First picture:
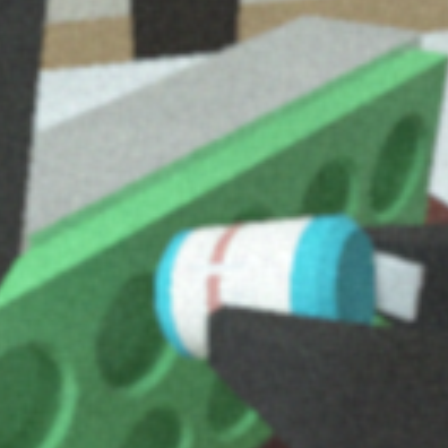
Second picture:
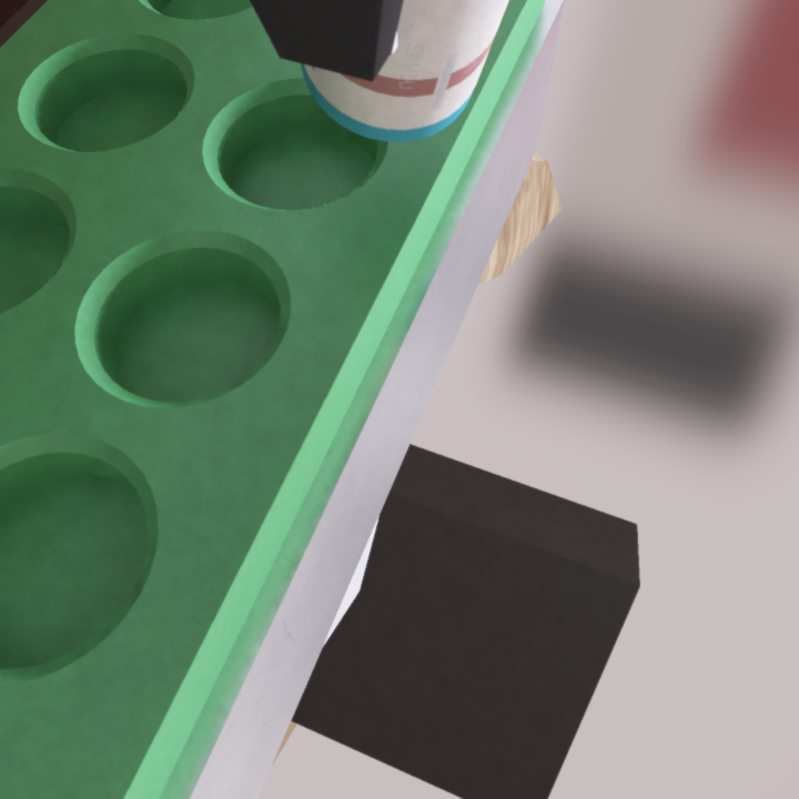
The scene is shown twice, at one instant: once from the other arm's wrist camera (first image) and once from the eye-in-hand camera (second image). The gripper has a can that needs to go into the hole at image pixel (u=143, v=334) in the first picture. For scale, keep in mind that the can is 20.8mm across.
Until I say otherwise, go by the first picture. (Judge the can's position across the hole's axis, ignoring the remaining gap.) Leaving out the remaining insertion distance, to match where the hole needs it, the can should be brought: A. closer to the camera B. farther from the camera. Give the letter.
B
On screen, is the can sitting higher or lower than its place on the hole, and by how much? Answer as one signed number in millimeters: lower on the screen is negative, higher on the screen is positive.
+9 mm
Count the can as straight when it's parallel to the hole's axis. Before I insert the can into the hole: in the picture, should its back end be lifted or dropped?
Dropped
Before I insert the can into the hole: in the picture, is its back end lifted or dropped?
Lifted
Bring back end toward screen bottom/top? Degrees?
Toward screen bottom, 20°
